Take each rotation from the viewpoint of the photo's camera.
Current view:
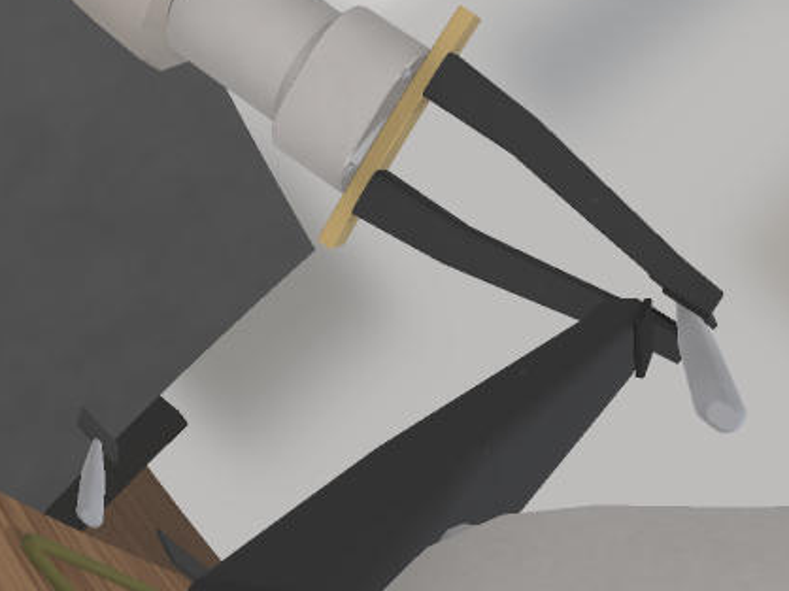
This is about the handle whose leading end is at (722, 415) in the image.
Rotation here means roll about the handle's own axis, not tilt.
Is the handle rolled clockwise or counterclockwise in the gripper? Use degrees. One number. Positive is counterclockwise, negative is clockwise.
-7
